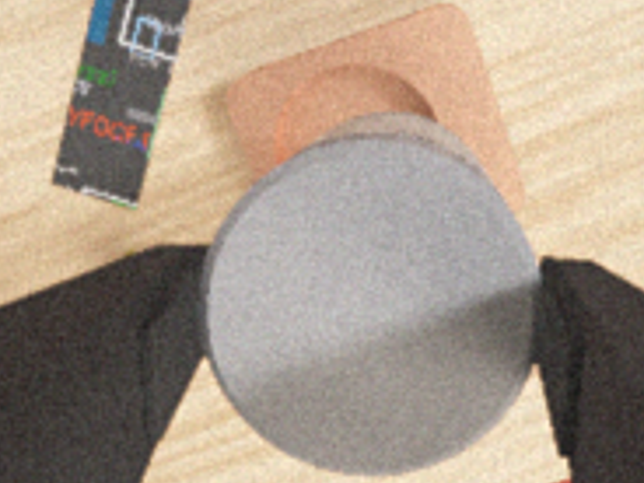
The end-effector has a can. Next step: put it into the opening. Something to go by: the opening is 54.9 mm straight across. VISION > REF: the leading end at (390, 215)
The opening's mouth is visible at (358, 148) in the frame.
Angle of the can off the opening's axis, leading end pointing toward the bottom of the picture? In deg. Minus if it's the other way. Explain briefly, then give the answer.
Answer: Leading end at (390, 215)
50 mm back along its center line: (381, 258)
If it were straight, that would be at (379, 285)
The difference has a component of 27.4 px toward the top of the picture
At about 4.78 px/mm, that's 27.4 / 4.78 = 5.7 mm
Its back end leans asin(5.7 / 50) = 7° that way, so its leading end points toward the bottom of the picture
Answer: +7
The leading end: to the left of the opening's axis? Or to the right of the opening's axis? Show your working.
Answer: Leading end at (390, 215), opening at (358, 148)
Gap along the axis ≈ 63.8 mm
Pushed straight in, it lands at (398, 160)
Its miss has a component of 40.1 px to the right
Scale that way ≈ 3.06 px/mm
Offset = 40.1 / 3.06 = 13.1 mm
Answer: right
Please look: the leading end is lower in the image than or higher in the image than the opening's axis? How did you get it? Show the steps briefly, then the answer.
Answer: Leading end at (390, 215), opening at (358, 148)
Gap along the axis ≈ 63.8 mm
Pushed straight in, it lands at (398, 160)
Its miss has a component of 11.8 px toward the bottom of the picture
Scale that way ≈ 2.99 px/mm
Offset = 11.8 / 2.99 = 3.9 mm
Answer: lower
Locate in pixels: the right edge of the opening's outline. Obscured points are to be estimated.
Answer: (442, 148)
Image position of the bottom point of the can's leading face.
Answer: (390, 308)
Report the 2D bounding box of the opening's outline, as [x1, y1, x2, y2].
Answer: [274, 64, 441, 228]
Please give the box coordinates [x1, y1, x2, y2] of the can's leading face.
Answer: [294, 119, 486, 308]
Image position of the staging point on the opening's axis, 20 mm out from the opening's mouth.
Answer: (352, 161)
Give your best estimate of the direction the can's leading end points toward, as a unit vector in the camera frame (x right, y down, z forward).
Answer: [0.01, -0.12, 0.99]
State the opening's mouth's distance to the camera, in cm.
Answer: 28.2 cm
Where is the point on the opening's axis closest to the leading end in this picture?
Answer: (338, 199)
